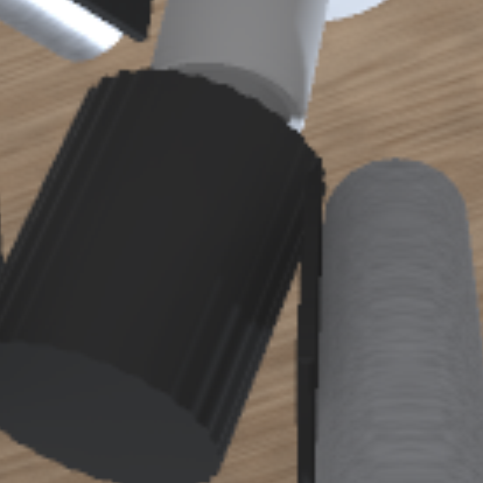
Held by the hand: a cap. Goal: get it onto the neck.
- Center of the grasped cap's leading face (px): [203, 152]
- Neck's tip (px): [224, 109]
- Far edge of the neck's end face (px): [214, 151]
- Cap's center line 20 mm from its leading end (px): [111, 365]
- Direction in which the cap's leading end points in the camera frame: [0.30, -0.80, 0.52]
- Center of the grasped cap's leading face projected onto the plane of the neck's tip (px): [213, 107]
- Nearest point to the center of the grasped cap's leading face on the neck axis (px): [214, 153]
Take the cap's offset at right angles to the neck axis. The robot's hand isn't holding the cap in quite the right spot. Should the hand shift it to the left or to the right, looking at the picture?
It should shift it to the right.
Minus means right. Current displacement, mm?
1 mm
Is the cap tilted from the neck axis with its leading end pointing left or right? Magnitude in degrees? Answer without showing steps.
Right, 8.9 deg
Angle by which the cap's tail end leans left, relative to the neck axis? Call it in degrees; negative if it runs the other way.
8.9
